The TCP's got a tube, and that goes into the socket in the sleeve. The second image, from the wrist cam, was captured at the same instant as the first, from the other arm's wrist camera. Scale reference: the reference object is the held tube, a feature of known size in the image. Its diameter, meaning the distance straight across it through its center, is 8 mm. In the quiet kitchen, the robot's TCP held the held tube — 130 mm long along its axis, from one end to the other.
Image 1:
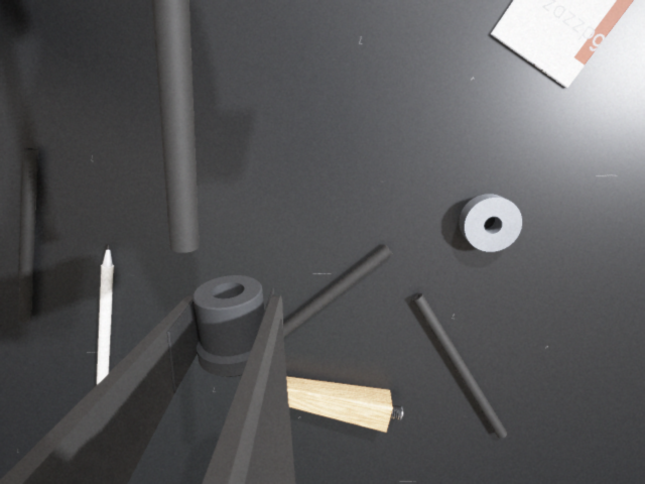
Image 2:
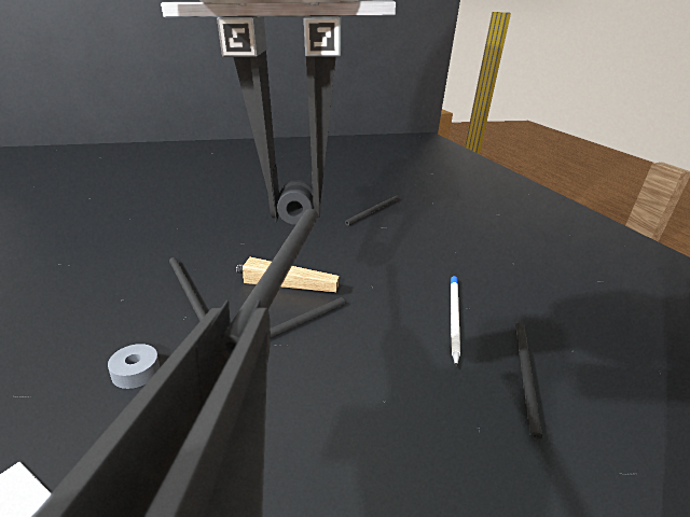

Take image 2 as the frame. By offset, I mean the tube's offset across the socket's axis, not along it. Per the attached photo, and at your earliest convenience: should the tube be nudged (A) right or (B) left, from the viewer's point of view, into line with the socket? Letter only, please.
B
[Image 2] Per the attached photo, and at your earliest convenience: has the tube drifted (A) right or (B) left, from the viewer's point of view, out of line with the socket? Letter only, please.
A
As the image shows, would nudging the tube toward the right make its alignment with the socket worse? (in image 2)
Yes
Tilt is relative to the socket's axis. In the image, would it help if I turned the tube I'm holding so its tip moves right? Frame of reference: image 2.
No
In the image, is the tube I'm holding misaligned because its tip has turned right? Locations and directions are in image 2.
Yes
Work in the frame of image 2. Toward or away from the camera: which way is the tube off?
Toward the camera
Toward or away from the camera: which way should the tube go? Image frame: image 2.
Away from the camera
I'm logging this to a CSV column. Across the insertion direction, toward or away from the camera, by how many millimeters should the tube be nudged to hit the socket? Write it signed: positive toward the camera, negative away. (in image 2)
-3.2
